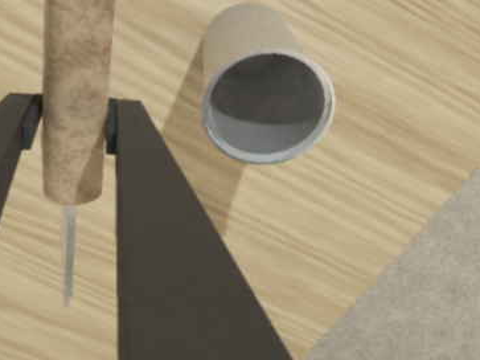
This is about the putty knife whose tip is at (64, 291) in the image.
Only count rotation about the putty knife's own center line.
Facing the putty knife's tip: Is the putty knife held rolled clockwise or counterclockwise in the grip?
Clockwise
